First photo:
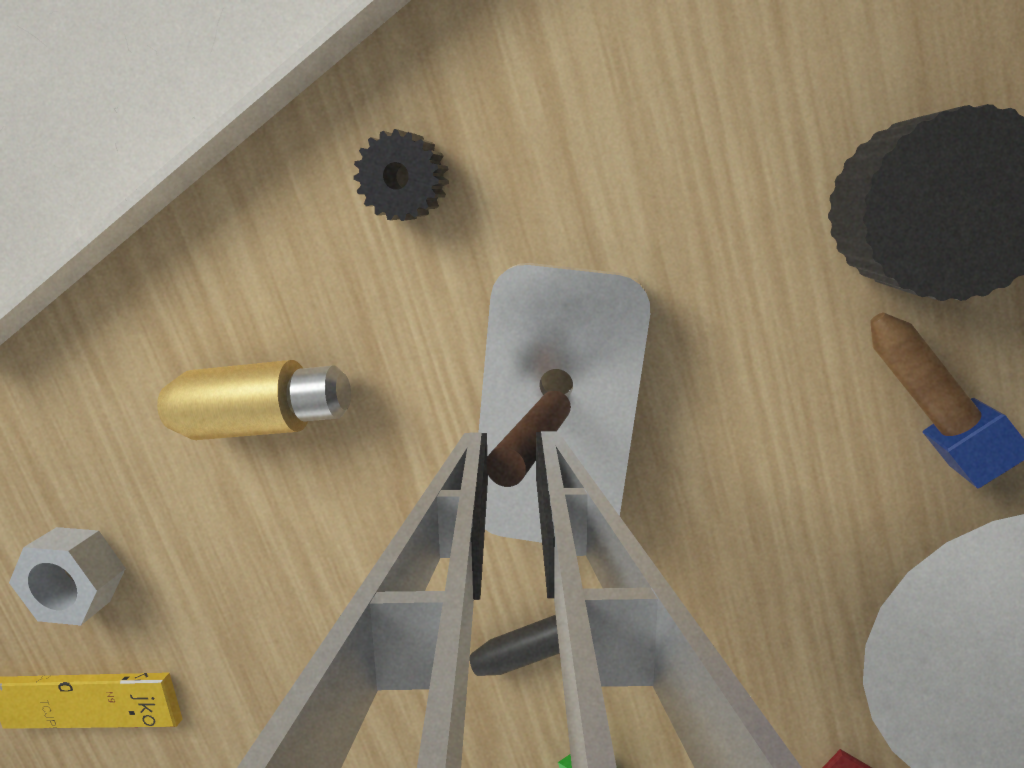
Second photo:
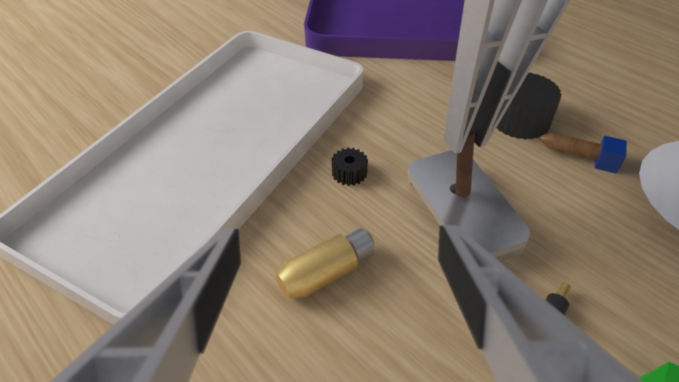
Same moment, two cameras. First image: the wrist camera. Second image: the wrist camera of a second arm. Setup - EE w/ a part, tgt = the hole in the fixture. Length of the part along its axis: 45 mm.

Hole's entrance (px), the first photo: [556, 385]
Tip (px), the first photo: [555, 406]
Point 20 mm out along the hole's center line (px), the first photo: [550, 408]
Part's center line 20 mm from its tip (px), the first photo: [536, 429]
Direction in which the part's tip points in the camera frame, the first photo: [0.27, -0.23, 0.94]
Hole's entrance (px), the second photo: [457, 189]
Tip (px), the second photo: [463, 191]
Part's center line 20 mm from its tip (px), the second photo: [464, 166]
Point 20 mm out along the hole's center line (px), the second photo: [463, 162]
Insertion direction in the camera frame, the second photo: [0.01, 0.68, 0.73]
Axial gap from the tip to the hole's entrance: 2 mm
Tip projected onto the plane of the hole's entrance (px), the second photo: [462, 194]
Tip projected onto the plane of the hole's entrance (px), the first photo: [555, 403]

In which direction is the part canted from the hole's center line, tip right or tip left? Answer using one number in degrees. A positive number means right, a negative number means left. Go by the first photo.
8

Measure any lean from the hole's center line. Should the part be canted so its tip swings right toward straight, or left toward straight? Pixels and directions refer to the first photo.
Left

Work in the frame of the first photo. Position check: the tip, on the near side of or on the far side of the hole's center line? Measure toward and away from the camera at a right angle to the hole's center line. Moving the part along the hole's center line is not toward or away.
Far side

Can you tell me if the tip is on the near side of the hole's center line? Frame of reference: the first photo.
No

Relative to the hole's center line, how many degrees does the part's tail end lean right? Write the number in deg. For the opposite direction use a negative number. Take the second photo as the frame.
-7

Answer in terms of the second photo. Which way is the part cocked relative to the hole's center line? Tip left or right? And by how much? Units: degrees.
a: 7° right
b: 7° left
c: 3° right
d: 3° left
a
